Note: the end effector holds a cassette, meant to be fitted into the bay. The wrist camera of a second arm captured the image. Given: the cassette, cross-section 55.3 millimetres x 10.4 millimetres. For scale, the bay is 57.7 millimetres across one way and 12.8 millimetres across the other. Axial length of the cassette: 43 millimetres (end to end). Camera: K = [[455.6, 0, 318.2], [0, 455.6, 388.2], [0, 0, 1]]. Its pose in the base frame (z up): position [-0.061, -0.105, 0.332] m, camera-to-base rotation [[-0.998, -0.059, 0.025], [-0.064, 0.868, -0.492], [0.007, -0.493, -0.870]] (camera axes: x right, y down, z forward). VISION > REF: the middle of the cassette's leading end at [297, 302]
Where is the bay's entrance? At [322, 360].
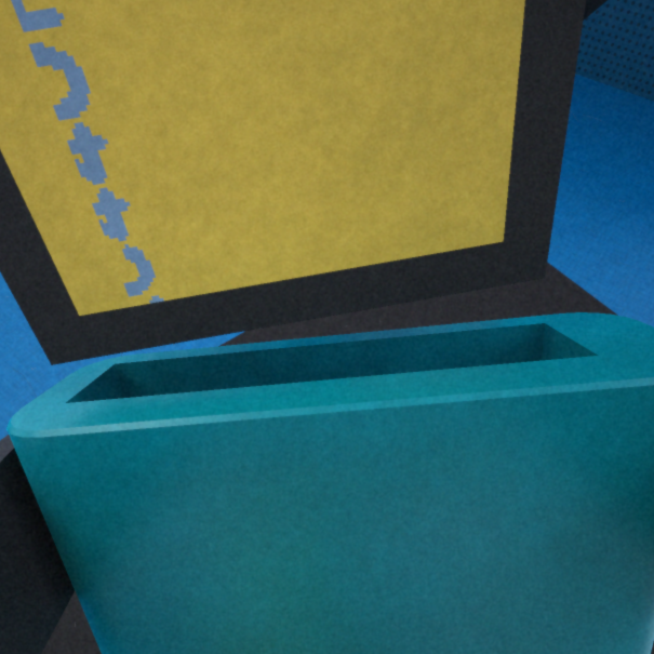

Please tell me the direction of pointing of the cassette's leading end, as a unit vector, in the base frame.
[-0.17, 0.43, -0.89]
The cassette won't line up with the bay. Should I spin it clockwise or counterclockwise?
Spin it 7° clockwise.
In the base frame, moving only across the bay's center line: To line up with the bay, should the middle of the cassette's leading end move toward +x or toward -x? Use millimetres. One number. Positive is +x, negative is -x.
-2
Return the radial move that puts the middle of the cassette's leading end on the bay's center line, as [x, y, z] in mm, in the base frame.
[-2.5, 1.6, 1.7]
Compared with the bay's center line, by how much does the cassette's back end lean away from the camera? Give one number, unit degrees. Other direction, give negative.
-11
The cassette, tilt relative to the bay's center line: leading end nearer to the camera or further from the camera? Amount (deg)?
11 deg further
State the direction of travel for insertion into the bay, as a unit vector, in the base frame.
[-0.15, 0.60, -0.79]
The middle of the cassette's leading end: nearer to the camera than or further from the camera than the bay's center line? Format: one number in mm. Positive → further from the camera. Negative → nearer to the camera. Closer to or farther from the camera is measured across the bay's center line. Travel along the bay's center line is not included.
3
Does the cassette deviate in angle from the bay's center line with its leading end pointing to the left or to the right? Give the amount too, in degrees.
2 deg right
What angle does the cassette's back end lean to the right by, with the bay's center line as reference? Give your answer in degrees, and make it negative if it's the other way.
-2
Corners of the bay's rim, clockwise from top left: [64, 403], [114, 363], [544, 323], [598, 355]
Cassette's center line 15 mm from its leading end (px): [273, 166]
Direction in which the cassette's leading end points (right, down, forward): [0.14, 0.82, 0.56]
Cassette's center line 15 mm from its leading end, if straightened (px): [279, 164]
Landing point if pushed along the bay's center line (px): [303, 355]
